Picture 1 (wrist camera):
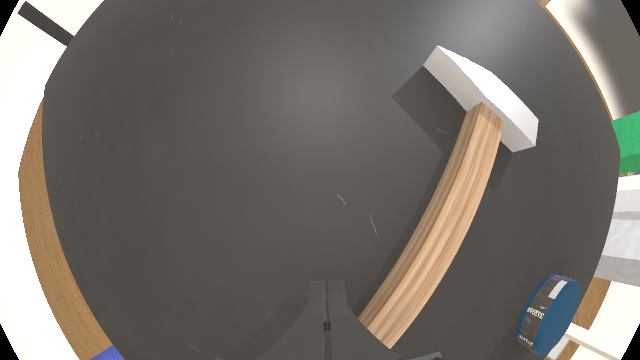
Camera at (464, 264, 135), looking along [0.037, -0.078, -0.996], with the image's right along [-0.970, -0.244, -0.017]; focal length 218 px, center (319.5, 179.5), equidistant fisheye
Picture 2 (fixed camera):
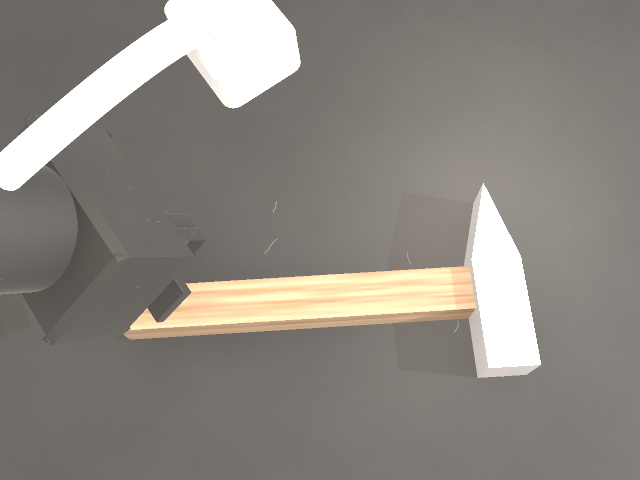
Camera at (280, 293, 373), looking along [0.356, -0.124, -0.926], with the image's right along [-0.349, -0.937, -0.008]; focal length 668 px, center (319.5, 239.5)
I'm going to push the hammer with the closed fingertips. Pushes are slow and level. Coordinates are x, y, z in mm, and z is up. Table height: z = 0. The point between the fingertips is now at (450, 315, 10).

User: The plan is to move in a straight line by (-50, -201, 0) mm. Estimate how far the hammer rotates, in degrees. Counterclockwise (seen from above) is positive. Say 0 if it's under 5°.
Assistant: -31
